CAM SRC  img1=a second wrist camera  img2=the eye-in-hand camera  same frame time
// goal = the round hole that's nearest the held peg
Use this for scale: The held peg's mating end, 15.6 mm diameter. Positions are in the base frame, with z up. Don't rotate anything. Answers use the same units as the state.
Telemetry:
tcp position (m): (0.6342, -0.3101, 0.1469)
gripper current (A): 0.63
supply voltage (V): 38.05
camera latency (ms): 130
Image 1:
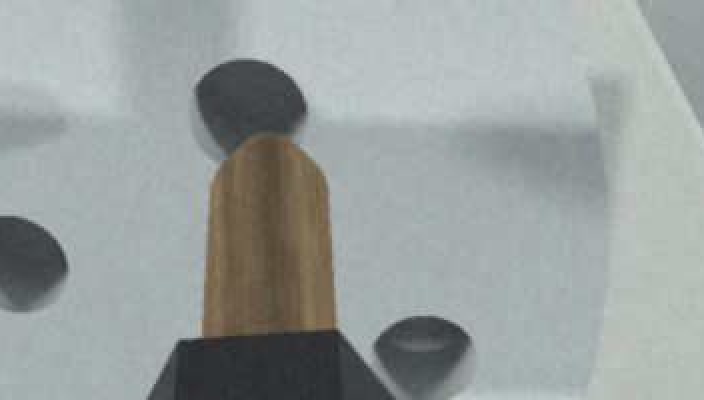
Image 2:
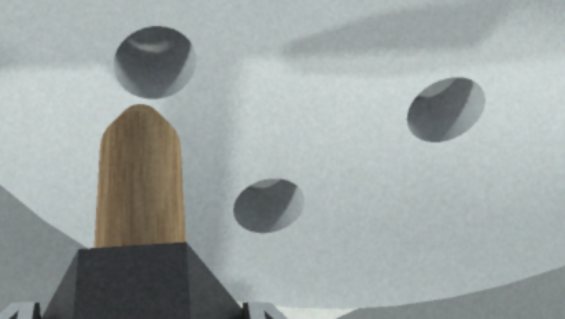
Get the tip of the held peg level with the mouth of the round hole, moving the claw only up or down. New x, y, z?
(0.6342, -0.3101, 0.1286)
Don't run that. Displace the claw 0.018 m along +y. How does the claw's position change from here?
(0.0000, 0.0180, 0.0000)
